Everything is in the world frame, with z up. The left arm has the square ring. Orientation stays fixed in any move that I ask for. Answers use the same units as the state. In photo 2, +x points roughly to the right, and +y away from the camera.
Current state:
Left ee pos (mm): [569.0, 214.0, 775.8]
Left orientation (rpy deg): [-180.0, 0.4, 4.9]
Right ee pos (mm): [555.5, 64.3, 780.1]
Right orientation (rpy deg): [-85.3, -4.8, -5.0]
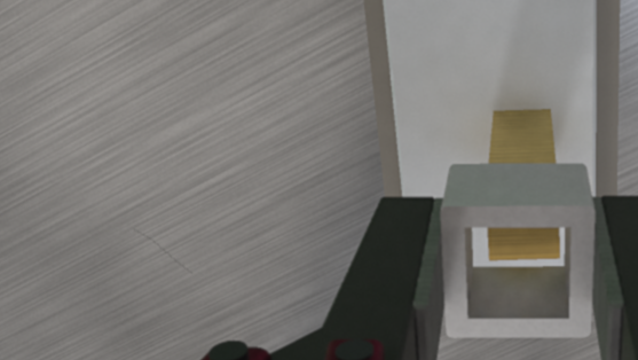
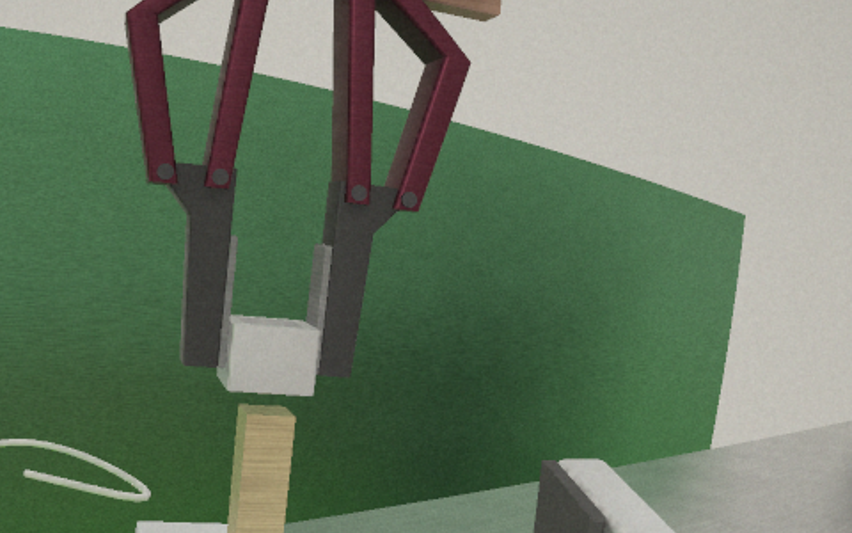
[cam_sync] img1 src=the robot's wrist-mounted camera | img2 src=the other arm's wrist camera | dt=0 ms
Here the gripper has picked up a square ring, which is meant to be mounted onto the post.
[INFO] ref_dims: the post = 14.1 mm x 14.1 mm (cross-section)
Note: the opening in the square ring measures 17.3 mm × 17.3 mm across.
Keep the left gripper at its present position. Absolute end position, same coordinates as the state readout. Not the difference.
[569.0, 214.0, 775.8]
